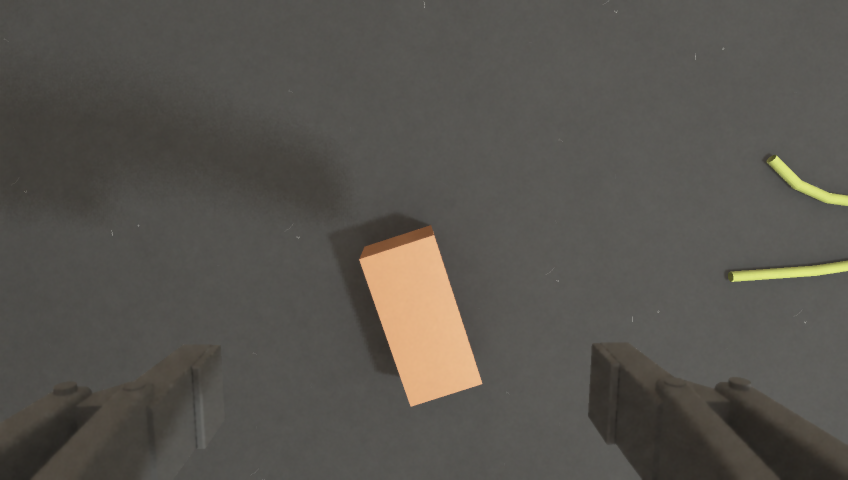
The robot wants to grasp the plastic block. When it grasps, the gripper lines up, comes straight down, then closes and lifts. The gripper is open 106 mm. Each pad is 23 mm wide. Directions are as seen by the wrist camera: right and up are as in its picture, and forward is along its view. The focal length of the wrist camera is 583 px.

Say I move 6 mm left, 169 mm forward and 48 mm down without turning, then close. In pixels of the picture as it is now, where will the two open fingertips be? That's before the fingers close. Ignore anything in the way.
(314, 394) and (497, 393)

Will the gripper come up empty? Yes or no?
Yes
